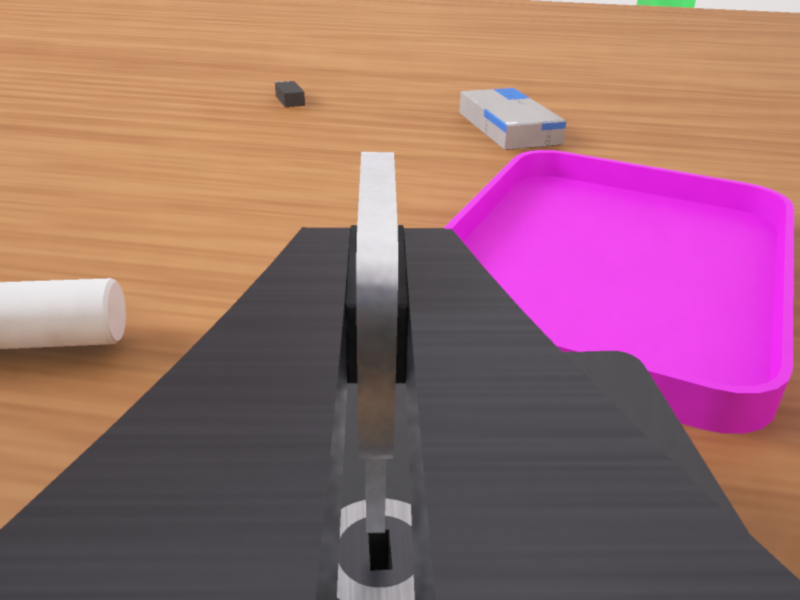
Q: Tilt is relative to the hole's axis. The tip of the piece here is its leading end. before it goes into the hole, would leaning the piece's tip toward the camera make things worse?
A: no

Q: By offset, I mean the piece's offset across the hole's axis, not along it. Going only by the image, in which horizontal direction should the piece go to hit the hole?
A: Rightward

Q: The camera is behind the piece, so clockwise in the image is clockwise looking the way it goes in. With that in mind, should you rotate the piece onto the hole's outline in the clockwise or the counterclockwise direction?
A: Rotate it in the counterclockwise direction.

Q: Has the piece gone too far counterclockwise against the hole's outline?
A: No

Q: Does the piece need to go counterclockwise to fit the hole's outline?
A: Yes
